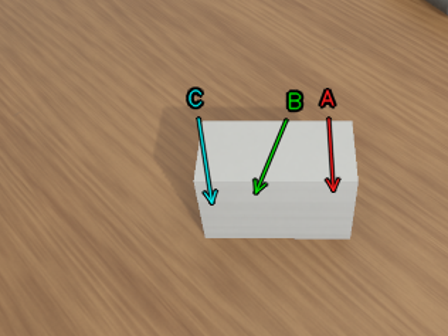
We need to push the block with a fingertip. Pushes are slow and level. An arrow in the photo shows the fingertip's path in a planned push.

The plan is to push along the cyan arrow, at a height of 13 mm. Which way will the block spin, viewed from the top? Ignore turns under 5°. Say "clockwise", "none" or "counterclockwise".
counterclockwise
